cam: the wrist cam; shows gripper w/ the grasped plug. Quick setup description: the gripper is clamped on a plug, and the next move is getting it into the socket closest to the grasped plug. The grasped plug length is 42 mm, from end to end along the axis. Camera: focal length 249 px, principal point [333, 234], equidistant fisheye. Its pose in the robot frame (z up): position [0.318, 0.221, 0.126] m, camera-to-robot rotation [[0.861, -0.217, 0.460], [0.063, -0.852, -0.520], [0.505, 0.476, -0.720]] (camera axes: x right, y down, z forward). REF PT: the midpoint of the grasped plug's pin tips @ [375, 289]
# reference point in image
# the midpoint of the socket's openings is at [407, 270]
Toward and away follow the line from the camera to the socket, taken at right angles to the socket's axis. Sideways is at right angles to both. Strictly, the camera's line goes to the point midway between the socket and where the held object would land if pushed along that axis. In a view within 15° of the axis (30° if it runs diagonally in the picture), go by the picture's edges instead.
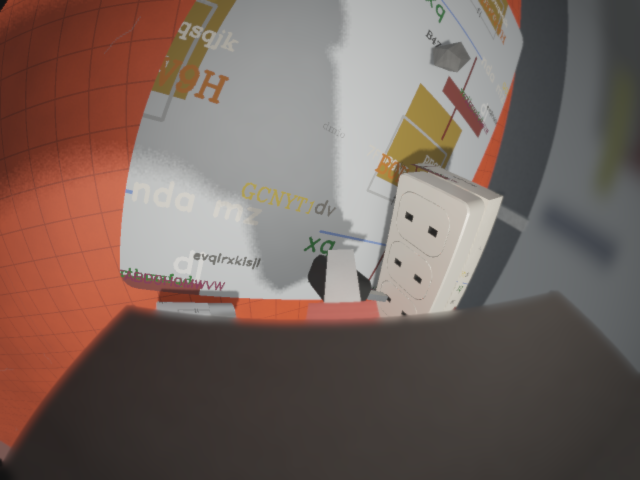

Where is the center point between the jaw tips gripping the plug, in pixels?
[341, 278]
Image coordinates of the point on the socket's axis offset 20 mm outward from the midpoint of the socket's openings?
[387, 279]
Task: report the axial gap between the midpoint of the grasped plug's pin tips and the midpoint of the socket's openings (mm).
34.2
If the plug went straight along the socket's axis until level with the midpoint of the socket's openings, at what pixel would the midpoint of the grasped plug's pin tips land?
[410, 273]
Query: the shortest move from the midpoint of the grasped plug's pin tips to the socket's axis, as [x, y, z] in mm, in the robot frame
[0.0, 0.6, -3.4]
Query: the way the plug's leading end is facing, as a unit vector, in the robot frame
[0.88, -0.43, 0.19]
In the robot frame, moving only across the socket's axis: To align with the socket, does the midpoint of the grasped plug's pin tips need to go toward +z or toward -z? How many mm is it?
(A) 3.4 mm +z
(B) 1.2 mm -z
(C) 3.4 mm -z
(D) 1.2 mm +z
C
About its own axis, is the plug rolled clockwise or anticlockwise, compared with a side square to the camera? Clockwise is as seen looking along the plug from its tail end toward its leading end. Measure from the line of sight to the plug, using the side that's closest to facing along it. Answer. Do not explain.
Clockwise
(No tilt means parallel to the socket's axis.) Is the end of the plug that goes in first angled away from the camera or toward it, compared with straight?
away
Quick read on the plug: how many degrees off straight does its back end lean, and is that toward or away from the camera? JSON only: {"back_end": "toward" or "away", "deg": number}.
{"back_end": "toward", "deg": 14}
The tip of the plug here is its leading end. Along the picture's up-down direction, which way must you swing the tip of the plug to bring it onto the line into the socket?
Upward
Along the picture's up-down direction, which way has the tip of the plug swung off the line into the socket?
Downward
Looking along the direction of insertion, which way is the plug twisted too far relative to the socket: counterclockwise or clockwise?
counterclockwise
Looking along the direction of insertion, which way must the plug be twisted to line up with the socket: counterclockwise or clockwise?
clockwise
